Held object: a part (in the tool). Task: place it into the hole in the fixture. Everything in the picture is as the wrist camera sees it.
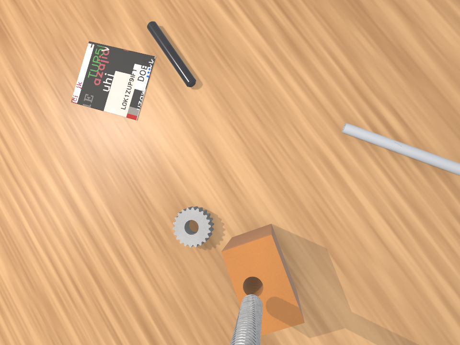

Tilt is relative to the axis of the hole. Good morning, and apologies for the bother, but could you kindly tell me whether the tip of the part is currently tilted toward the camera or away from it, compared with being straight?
Away
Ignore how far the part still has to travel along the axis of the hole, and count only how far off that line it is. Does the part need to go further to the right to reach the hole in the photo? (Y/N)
N
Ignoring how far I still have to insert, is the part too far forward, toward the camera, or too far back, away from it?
It's too far back.
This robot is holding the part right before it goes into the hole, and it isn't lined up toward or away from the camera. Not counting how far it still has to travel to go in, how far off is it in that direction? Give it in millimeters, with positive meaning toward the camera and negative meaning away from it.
-4.2 mm
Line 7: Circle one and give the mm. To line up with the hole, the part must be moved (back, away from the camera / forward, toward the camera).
Forward, toward the camera, 4.2 mm
